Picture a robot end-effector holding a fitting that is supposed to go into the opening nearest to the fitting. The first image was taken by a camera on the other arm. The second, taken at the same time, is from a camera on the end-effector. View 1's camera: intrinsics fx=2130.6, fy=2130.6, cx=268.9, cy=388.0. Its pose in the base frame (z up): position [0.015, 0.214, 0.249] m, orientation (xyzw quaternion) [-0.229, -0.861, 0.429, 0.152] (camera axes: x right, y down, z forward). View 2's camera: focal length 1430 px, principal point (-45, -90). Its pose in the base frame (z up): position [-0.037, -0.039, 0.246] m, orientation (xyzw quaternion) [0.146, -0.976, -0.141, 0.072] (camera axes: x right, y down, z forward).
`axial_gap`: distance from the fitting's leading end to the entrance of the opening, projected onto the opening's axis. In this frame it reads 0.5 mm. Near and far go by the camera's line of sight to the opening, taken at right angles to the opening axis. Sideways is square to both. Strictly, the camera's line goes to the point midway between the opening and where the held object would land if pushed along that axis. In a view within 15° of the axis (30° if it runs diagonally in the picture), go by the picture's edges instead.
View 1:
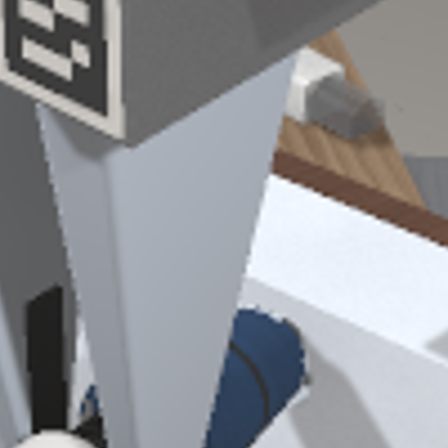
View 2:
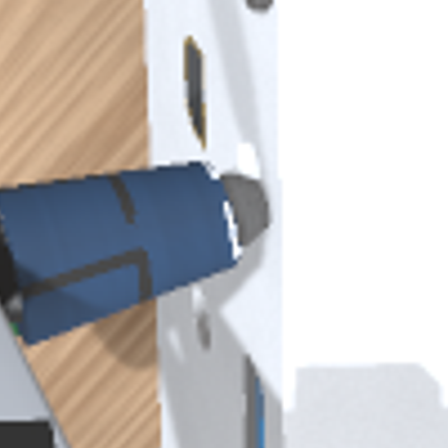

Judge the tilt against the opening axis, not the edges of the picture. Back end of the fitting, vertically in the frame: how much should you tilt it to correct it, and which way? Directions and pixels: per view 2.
7.0°, up
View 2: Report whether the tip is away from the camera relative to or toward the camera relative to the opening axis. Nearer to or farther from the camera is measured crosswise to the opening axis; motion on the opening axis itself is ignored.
toward
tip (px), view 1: (283, 338)
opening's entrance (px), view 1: (280, 373)
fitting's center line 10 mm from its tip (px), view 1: (243, 369)
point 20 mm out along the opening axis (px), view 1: (186, 444)
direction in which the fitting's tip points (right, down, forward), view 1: [0.50, -0.40, 0.76]
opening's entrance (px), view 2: (250, 177)
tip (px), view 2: (260, 202)
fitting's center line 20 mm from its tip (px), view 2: (105, 242)
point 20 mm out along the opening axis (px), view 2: (95, 196)
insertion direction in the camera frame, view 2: [0.99, -0.10, 0.07]
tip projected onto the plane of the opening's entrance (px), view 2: (264, 202)
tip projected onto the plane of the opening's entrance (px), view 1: (285, 337)
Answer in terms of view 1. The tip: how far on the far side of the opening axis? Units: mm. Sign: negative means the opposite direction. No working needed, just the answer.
-4.8
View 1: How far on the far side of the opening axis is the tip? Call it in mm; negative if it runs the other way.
-4.8
